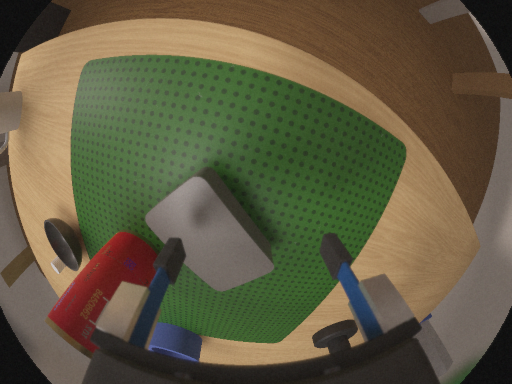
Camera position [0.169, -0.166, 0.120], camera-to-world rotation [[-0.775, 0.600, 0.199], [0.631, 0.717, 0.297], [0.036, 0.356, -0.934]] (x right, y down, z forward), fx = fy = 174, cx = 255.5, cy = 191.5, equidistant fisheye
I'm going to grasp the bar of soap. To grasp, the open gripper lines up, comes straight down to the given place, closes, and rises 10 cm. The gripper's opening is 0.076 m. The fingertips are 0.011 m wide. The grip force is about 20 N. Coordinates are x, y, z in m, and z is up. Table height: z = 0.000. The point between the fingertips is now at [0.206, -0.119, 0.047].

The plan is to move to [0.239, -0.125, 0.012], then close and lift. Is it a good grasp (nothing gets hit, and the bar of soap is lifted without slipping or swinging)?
Yes.
